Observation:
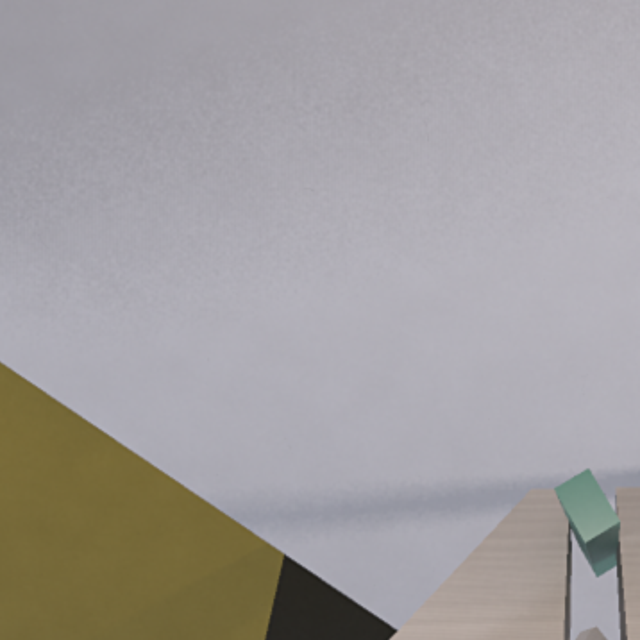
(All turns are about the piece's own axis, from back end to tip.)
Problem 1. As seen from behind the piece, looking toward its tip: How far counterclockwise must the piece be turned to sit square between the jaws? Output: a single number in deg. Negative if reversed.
-29

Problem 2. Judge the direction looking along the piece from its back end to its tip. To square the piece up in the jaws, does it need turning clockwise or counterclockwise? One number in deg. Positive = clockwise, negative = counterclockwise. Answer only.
+29
